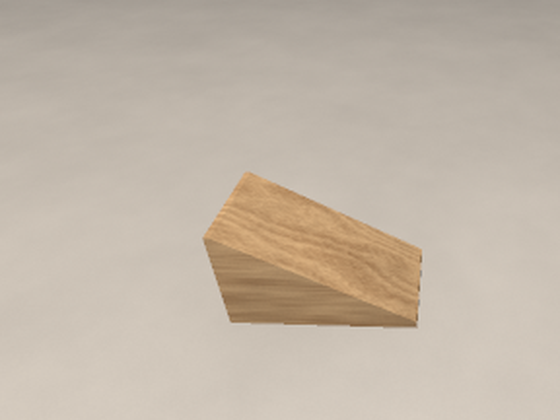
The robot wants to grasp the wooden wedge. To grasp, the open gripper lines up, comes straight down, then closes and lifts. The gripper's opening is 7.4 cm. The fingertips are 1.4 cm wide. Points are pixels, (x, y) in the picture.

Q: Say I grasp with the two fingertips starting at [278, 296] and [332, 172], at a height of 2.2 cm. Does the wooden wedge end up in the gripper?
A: Yes.
